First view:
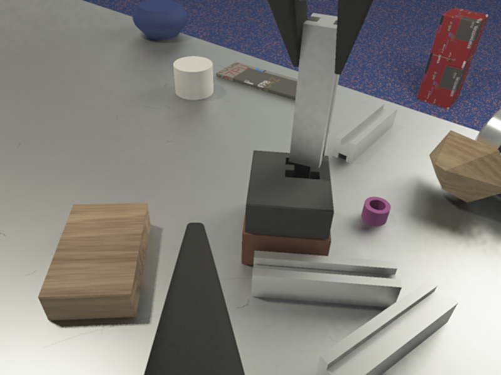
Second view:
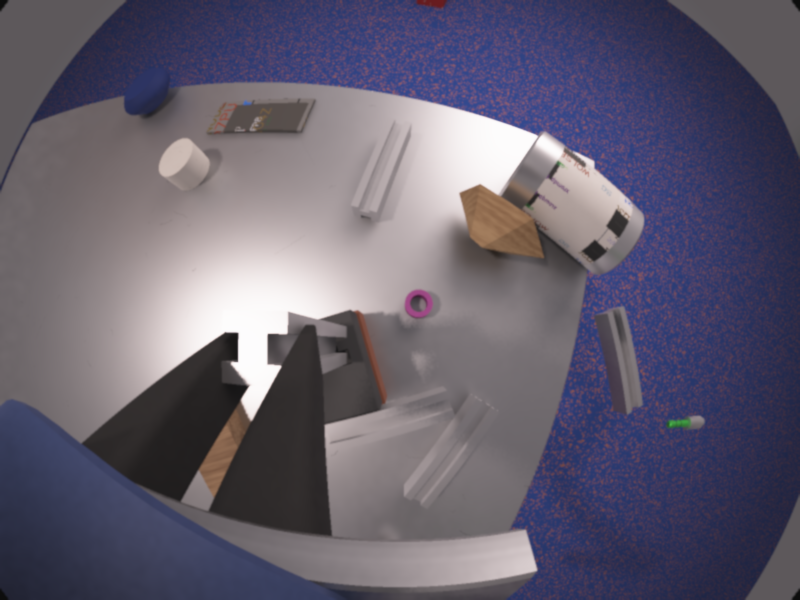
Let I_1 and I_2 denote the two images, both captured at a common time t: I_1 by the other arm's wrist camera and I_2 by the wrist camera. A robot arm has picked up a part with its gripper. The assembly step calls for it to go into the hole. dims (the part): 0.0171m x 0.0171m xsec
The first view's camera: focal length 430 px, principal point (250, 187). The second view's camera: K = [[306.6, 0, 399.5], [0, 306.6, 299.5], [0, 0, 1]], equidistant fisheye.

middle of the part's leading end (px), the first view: (307, 157)
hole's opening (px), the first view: (302, 168)
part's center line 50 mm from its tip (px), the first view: (319, 73)
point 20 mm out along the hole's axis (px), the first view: (306, 138)
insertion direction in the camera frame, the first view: [-0.03, 0.78, 0.62]
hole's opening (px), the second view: (327, 349)
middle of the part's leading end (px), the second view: (328, 344)
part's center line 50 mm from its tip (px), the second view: (290, 346)
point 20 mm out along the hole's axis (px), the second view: (316, 350)
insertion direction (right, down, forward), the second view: [0.00, 0.13, 0.99]
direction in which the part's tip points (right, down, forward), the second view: [0.00, 0.13, 0.99]
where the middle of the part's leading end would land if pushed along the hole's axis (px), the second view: (331, 344)
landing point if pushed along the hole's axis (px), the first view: (306, 166)

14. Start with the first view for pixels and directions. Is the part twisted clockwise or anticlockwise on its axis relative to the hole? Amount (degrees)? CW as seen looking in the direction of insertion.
clockwise, 17°

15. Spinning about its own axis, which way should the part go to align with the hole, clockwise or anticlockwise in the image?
It should go anticlockwise.

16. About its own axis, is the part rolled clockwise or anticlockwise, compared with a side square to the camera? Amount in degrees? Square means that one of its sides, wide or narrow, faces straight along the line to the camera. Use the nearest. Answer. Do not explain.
clockwise, 11°

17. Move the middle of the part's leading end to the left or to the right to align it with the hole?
left

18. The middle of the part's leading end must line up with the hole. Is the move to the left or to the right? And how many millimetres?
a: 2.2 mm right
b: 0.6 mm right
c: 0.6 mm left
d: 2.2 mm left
d

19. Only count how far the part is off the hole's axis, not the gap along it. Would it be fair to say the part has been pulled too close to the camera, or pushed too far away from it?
pushed

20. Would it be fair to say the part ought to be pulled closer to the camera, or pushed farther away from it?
pulled

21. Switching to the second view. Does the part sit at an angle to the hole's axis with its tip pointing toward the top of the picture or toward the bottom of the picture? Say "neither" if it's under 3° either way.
neither
